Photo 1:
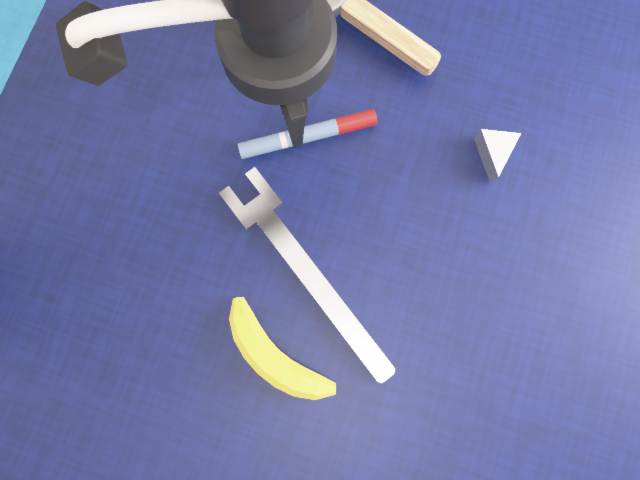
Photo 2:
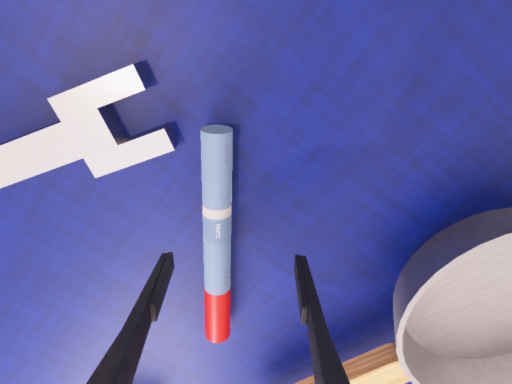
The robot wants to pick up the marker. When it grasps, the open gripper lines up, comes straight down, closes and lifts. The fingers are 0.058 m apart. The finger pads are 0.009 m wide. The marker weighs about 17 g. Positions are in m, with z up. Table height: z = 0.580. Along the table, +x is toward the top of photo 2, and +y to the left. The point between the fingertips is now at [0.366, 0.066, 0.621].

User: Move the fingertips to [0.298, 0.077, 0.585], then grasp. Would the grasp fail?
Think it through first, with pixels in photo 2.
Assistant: Open fingertips: [179, 310] and [268, 311]
Their height above the table: 0.005 m
Way in: clear.
The fingers overlap it by 0.011 m from their tips.
Width at the pads: 0.015 m
Once gripped, the pads press on it head-on.
Weight: about 17 g
Center of mass: [217, 246], 0.052 m horizontally from the middle of where it's gripped
The pads can hold that.
Answer: No
